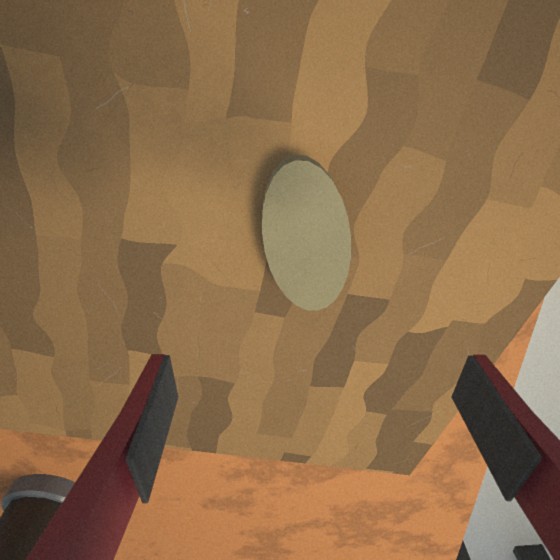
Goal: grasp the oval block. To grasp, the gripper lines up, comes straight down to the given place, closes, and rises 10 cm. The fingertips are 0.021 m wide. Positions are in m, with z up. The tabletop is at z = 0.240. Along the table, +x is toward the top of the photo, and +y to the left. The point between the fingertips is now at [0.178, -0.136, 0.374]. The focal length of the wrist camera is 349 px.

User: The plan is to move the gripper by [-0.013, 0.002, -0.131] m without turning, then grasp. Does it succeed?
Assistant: Yes

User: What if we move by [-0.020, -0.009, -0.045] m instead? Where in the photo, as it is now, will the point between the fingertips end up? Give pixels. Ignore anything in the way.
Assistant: [324, 334]

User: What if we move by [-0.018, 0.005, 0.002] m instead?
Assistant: [302, 414]
